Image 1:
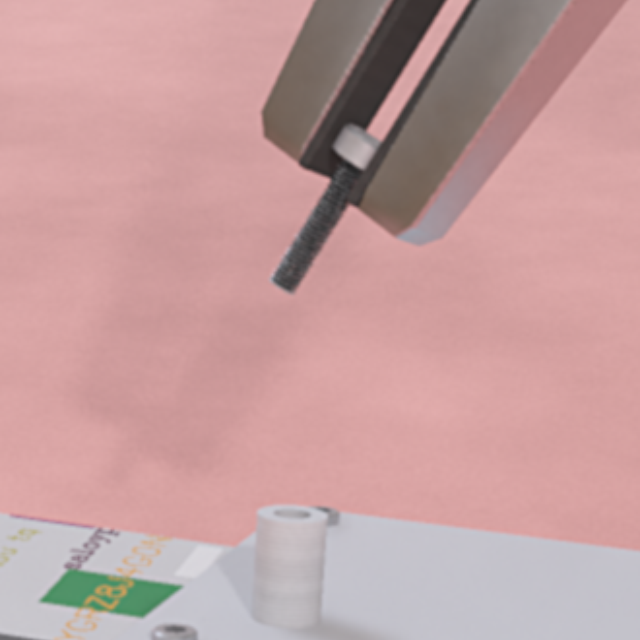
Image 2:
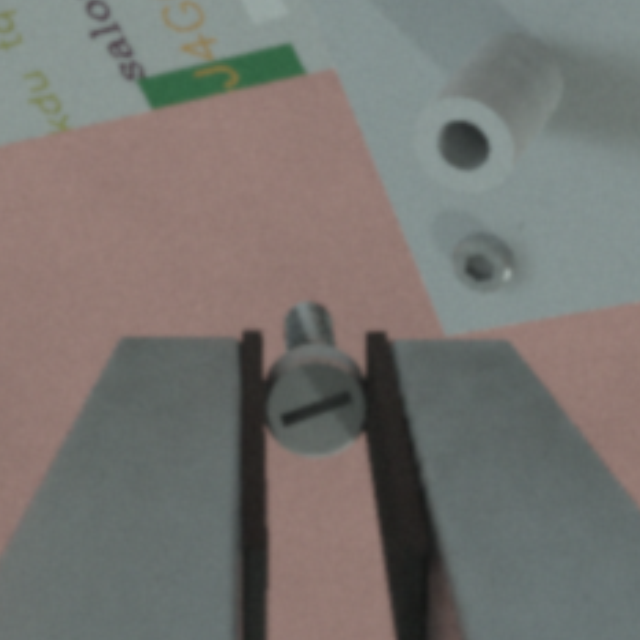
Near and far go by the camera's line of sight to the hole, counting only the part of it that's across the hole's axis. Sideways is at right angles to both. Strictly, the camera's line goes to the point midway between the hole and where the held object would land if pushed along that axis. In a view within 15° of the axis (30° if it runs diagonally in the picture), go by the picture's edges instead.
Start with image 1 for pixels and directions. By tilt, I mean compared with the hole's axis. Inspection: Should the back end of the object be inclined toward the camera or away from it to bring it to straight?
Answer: The back end should be inclined 2° away from the camera.
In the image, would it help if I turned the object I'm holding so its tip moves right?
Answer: Yes
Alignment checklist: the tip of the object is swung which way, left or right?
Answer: left
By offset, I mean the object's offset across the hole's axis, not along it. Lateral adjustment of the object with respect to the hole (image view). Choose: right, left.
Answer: Right
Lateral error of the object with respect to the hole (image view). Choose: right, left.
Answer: Left
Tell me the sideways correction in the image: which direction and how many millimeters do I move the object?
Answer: Right, 2 mm
